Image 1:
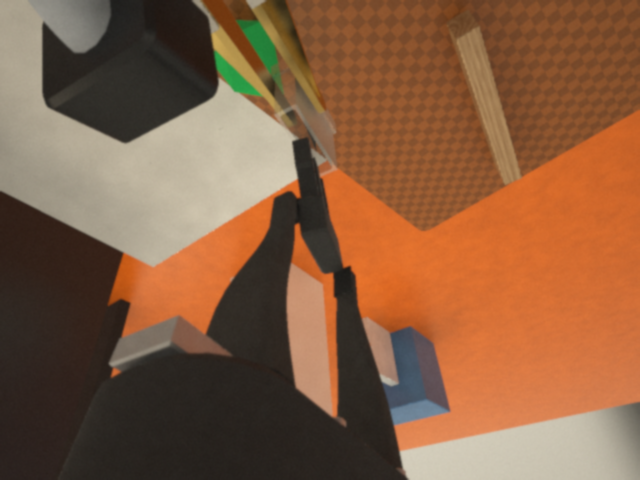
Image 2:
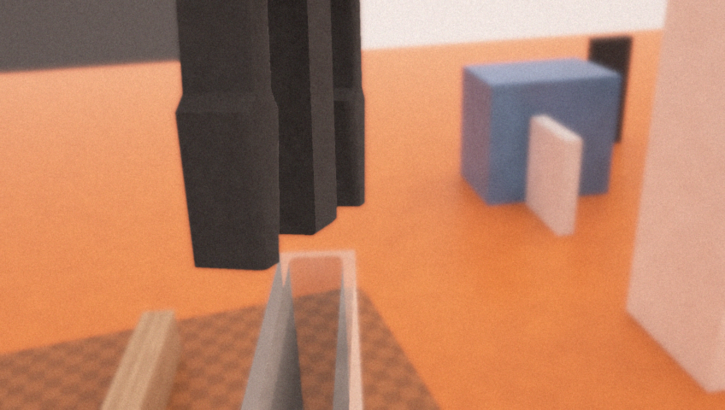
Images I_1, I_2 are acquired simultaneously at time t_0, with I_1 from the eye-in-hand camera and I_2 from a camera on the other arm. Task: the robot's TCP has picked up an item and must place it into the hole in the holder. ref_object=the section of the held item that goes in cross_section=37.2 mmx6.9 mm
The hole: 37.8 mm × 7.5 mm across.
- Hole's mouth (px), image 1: (307, 144)
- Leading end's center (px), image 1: (308, 163)
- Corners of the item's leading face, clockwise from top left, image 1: (291, 140), (307, 136), (323, 182), (309, 185)
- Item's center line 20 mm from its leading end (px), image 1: (315, 201)
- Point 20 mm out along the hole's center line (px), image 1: (309, 173)
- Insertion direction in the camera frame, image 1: [-0.06, -0.77, 0.63]
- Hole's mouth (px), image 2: (305, 333)
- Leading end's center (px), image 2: (296, 228)
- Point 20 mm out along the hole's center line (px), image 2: (291, 172)
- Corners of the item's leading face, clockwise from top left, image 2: (190, 267), (316, 201), (366, 202), (265, 271)
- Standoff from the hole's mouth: 13.5 mm
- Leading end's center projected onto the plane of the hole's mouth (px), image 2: (306, 333)
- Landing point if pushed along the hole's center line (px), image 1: (307, 144)

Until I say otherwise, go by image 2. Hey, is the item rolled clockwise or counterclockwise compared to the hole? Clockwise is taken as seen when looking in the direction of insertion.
Clockwise

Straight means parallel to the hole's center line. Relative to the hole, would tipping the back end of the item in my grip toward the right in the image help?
No

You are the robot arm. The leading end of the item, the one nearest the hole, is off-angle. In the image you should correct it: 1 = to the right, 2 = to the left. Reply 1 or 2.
1

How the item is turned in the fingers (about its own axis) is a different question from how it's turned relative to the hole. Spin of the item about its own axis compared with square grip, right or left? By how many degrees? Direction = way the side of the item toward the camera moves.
17° left

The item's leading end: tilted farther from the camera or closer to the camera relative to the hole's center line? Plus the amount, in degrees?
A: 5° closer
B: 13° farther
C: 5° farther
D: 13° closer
D

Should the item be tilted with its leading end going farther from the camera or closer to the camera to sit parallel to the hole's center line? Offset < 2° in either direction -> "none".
Farther
